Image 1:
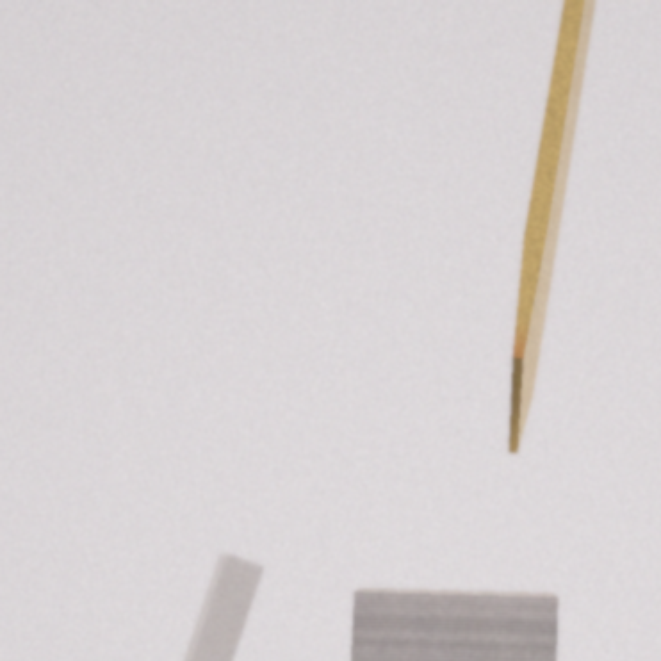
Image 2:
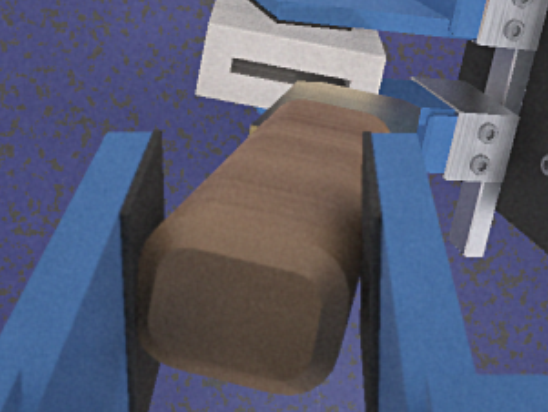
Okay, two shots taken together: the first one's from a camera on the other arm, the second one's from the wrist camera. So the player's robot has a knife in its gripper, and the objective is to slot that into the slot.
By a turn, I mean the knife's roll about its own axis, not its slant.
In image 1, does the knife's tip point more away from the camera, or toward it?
Toward
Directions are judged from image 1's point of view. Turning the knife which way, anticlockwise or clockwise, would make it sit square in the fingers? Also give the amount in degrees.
Clockwise, 11°
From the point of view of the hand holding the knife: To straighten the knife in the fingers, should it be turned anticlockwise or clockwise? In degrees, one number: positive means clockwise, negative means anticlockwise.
-11
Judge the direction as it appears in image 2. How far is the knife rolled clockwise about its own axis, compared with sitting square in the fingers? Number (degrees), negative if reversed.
+11
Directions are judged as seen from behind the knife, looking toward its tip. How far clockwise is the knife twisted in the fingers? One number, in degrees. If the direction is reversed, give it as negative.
+11
